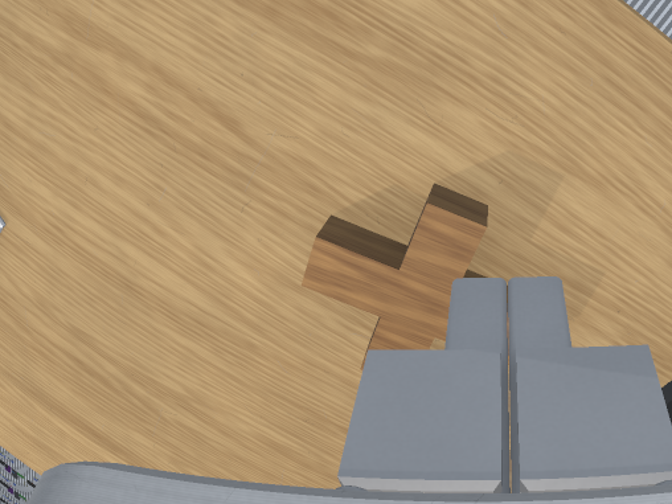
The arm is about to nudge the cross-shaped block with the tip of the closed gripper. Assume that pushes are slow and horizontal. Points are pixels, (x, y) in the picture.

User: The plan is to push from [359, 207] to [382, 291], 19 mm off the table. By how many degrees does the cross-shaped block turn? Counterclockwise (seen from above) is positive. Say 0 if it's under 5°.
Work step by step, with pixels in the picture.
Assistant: In the picture, it goes mostly down.
The center of mass is at [420, 291]. Projected to the push's height, it's at [419, 296].
The push's line passes left of the center of mass.
Pushing down, left of the center of mass, turns it counterclockwise.
Answer: 29
